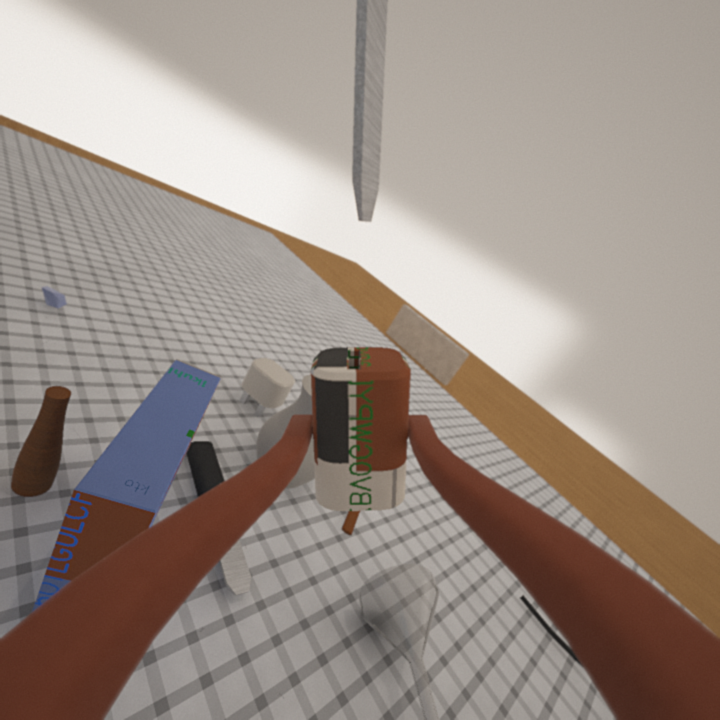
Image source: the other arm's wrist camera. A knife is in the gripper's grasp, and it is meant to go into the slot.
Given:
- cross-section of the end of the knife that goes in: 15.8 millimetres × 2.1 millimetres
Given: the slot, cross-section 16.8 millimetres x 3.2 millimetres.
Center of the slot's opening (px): (354, 358)
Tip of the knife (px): (365, 222)
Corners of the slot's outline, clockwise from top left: (348, 349), (358, 349), (361, 369), (348, 369)
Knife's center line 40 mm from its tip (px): (372, 13)
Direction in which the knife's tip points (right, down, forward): [-0.03, 0.95, 0.32]
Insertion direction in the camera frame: [0.00, 0.95, 0.32]
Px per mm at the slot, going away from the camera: 1.2
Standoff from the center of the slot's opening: 35.0 mm
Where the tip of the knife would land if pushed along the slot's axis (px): (364, 361)
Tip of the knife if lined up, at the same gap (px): (353, 222)
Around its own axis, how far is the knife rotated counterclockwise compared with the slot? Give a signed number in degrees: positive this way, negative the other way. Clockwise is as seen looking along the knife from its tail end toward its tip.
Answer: -18
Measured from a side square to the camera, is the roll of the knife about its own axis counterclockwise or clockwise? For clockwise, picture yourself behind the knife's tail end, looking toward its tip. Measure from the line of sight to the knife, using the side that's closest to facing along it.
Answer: Clockwise
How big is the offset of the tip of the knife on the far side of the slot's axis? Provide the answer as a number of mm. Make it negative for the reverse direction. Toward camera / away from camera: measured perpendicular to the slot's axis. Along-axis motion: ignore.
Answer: -2.7
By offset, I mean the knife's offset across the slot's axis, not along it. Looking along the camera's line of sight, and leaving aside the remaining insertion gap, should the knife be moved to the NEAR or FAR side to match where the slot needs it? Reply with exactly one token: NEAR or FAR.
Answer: FAR
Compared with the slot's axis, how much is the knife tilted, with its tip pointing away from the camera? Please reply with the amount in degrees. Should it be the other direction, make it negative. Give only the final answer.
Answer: 0
